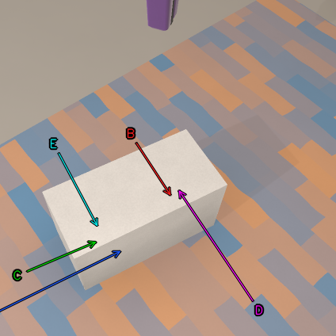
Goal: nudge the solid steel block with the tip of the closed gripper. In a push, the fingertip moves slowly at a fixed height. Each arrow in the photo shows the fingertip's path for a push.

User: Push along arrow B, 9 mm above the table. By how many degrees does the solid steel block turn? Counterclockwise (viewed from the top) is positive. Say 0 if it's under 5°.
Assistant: -25
